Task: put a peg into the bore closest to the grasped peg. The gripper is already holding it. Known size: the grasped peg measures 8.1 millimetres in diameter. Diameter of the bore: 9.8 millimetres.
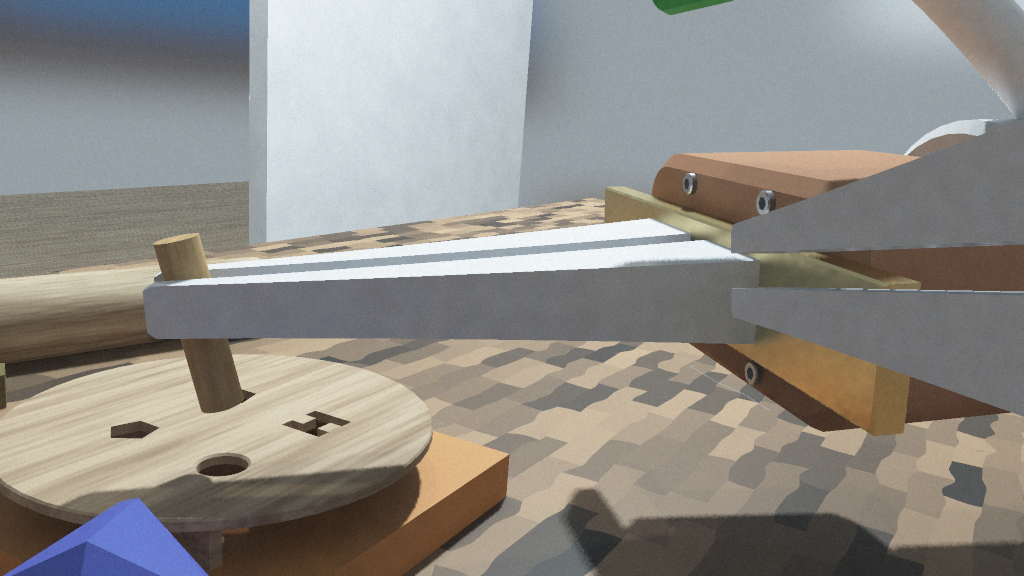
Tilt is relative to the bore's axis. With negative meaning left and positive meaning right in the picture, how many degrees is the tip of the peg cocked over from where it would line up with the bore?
14°
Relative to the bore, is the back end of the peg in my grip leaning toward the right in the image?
No
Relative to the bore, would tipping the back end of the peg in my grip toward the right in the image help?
Yes
